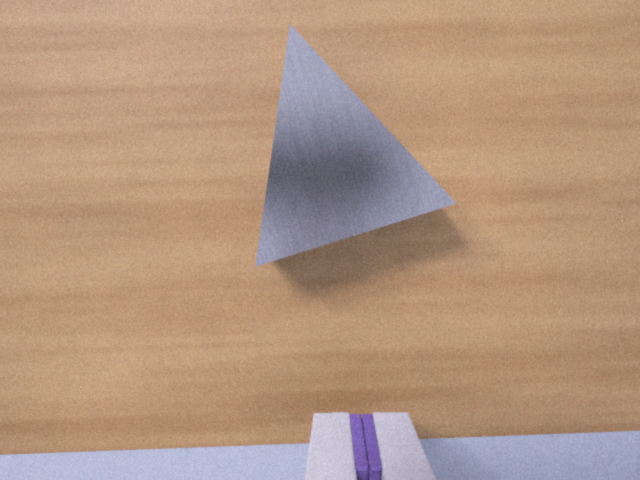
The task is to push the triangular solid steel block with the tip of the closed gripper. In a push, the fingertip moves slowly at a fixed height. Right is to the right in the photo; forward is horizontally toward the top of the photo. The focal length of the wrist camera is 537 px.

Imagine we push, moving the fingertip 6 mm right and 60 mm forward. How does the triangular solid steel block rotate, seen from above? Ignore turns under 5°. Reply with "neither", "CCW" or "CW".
CCW

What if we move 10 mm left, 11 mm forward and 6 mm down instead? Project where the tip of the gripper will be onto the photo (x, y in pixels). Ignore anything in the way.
[314, 383]

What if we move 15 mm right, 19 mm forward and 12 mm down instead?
[422, 343]
